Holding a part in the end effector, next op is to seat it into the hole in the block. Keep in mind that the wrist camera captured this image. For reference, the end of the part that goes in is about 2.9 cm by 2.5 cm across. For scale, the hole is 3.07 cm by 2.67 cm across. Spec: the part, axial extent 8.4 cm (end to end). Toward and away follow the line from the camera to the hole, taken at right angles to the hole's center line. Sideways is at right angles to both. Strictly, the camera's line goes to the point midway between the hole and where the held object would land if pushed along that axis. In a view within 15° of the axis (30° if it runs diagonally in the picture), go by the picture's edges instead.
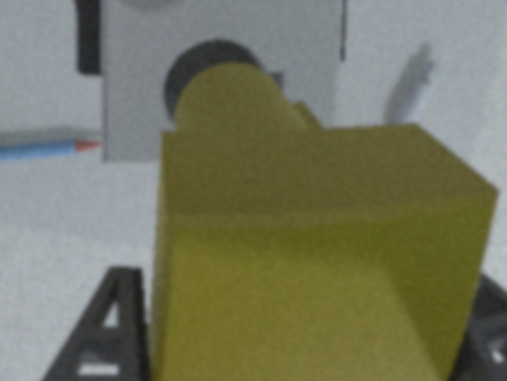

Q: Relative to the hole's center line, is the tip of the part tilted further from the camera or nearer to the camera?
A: further
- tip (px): (230, 114)
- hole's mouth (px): (215, 90)
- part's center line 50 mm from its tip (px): (270, 216)
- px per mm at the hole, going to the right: 4.0
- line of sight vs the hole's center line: 19.7 degrees
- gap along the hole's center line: 18.5 mm
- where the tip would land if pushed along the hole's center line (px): (215, 91)
